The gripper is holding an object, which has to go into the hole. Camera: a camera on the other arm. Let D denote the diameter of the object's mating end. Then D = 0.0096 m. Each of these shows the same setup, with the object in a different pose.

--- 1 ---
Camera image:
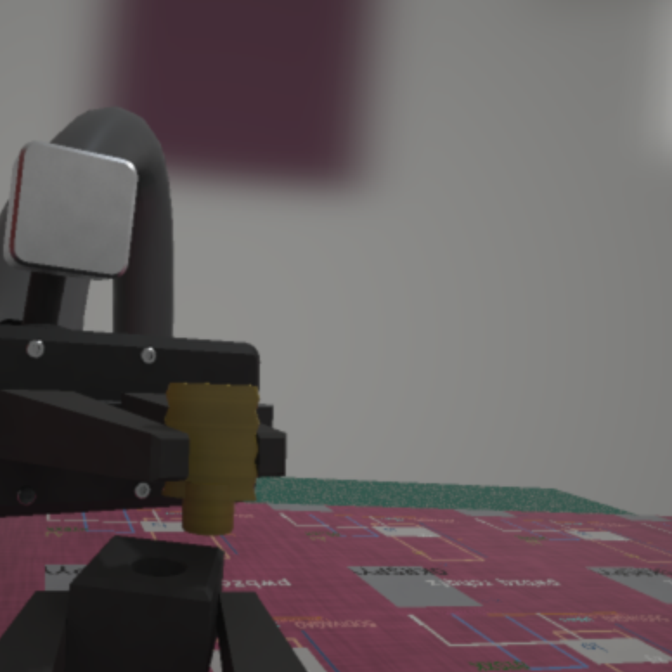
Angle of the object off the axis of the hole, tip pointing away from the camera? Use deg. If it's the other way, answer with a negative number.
-3
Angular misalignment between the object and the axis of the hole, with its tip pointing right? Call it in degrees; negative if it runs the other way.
2
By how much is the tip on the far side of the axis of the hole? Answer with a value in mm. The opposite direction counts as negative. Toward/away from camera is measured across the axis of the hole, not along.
2.5
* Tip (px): (207, 529)
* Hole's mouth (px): (157, 565)
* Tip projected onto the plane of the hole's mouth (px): (205, 563)

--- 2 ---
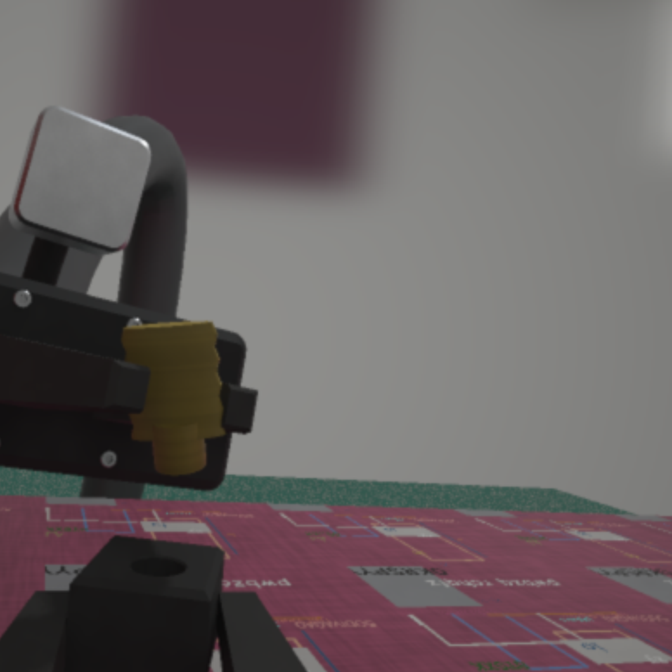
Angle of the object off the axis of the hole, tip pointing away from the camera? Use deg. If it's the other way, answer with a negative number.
9
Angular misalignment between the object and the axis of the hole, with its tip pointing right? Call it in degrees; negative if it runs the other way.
9
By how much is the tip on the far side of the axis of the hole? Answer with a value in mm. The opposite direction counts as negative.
3.8
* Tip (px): (180, 466)
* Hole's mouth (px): (157, 565)
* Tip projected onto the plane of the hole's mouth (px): (174, 558)

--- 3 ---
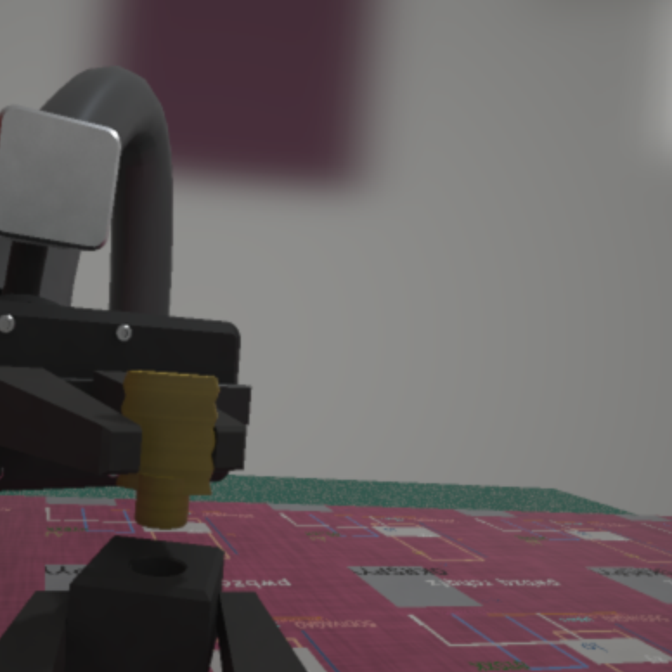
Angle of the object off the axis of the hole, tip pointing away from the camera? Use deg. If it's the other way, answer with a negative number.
0
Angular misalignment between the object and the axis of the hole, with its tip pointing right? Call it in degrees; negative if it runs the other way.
0
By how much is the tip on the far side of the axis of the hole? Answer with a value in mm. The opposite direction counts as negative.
0.0
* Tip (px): (160, 522)
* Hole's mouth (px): (157, 565)
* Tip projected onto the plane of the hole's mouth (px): (157, 565)

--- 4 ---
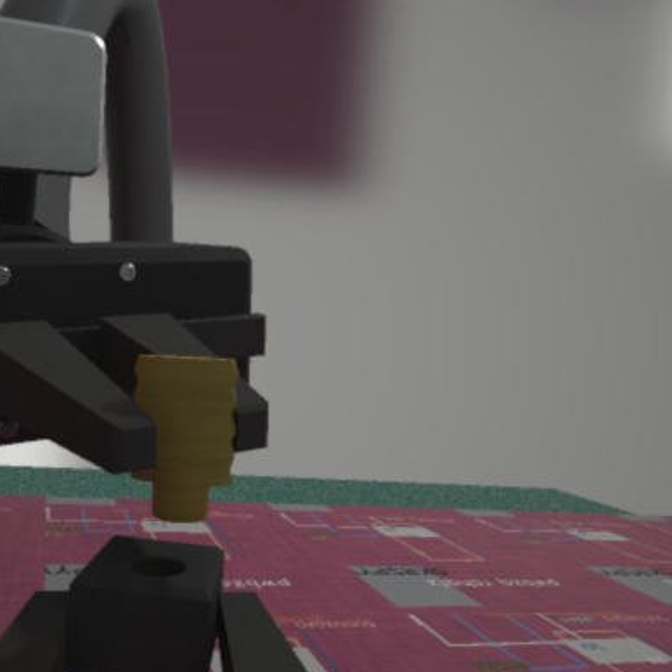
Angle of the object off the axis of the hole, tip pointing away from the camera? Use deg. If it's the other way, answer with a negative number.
2
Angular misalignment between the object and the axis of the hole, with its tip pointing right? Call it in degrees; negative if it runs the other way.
2
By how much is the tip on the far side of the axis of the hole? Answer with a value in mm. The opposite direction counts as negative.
-6.6
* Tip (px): (179, 514)
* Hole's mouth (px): (157, 565)
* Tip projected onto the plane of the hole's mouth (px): (175, 580)

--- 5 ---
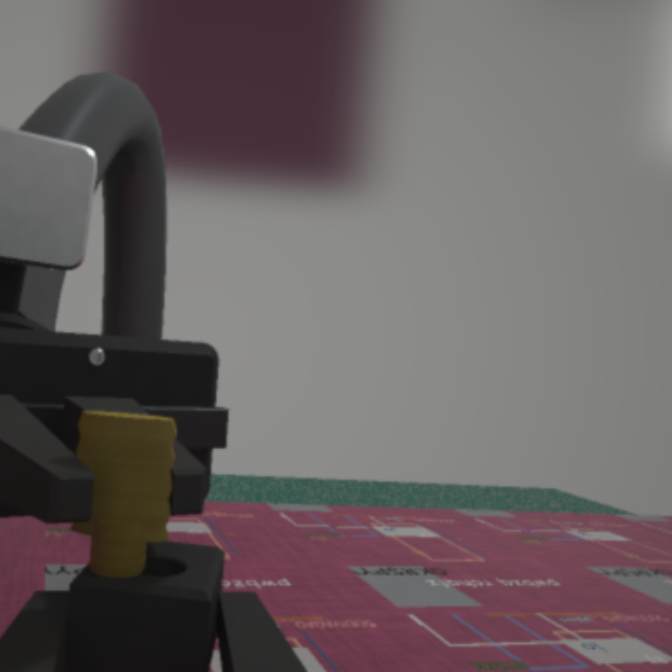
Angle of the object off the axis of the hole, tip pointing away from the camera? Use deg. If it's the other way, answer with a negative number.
0
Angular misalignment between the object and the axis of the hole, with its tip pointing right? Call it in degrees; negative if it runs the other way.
0
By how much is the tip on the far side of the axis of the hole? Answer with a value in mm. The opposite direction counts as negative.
-2.5
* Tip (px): (116, 567)
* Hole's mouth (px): (157, 565)
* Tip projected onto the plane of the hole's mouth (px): (116, 568)
